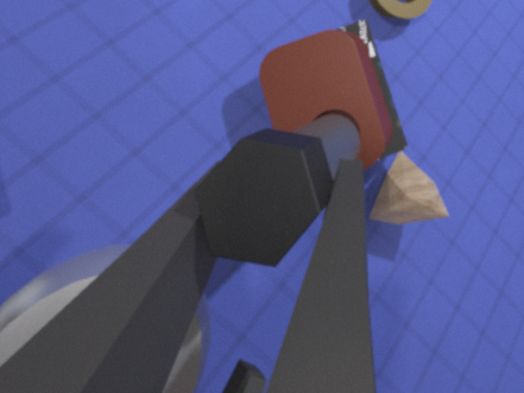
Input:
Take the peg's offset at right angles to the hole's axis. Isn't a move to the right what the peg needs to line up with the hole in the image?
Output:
No

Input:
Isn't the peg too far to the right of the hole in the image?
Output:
Yes
